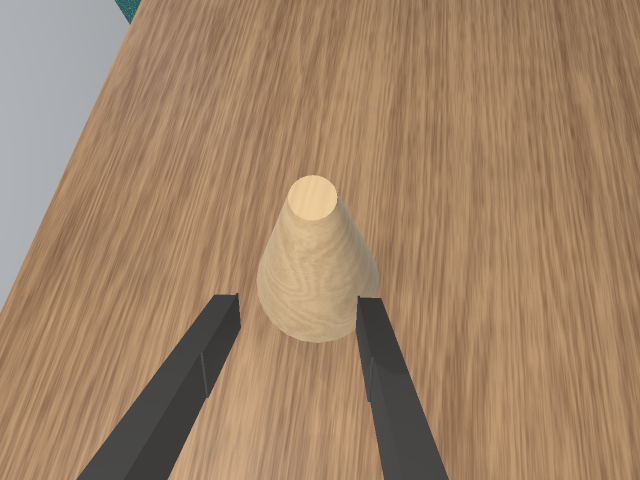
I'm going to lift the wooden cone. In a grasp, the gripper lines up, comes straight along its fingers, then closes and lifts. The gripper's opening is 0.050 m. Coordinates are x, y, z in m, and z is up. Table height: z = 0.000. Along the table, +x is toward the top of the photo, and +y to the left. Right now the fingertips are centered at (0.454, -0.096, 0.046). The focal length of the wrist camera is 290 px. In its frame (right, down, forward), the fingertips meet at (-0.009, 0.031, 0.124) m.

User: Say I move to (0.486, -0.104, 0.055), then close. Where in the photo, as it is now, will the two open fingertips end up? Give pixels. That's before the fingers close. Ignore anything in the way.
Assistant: (260, 232) and (376, 234)

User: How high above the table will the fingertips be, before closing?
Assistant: 0.055 m

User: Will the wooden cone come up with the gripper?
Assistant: Yes
